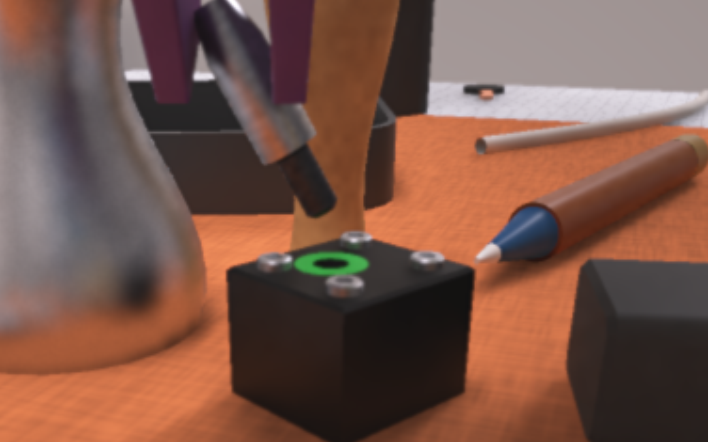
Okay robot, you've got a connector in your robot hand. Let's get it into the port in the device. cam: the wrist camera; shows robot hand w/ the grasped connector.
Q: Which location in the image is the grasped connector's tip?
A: (324, 212)

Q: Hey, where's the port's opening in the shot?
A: (331, 263)

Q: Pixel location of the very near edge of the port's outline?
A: (331, 269)

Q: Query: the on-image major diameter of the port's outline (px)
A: 37

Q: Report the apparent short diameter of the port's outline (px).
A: 11

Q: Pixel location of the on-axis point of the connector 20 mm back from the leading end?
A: (259, 93)

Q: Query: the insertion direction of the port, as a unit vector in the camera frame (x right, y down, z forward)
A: [0.01, 0.89, 0.46]

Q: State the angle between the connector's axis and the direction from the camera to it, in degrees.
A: 78.1

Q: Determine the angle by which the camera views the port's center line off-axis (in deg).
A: 72.7

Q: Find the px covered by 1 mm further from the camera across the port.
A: 1.9

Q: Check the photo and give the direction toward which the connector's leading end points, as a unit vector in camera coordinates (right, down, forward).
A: [0.49, 0.78, 0.38]

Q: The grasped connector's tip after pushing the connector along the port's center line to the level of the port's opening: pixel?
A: (324, 263)

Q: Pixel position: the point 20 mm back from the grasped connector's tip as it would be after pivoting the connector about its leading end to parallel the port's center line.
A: (325, 74)

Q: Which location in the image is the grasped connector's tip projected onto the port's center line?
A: (331, 211)

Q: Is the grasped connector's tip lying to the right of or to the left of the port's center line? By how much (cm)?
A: 0.11 cm left

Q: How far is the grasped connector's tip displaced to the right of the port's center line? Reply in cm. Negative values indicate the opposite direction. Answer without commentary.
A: -0.11

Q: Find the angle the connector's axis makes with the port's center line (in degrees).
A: 29.1
